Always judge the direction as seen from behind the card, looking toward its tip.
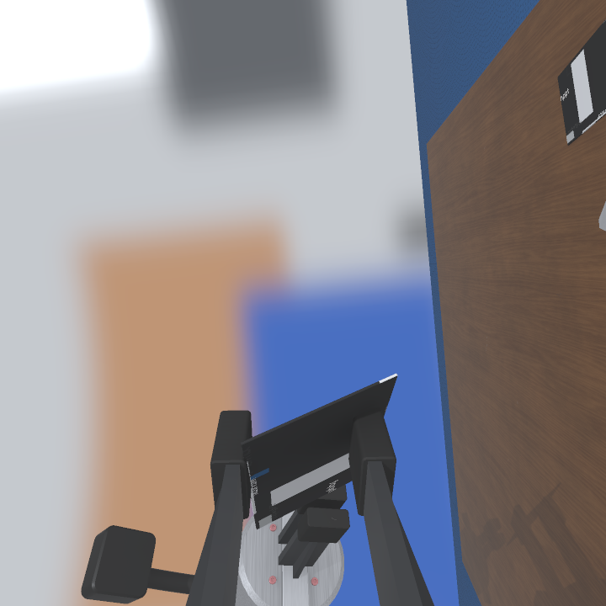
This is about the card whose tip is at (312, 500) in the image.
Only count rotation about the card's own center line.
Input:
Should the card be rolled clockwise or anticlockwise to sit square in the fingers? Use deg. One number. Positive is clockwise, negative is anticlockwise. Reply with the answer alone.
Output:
25
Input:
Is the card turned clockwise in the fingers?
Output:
no
